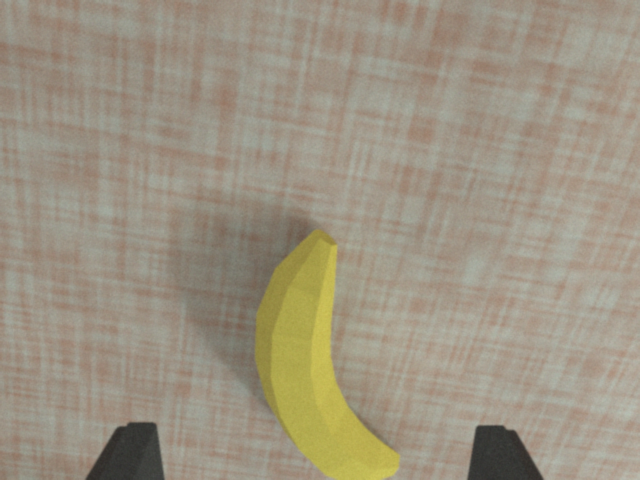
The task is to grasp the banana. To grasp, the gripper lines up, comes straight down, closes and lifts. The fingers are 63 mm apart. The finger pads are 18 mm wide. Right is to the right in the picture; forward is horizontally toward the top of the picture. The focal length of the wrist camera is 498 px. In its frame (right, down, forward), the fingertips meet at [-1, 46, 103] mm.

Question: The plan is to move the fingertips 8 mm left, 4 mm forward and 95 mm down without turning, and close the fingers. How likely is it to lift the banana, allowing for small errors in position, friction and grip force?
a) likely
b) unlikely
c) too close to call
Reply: c
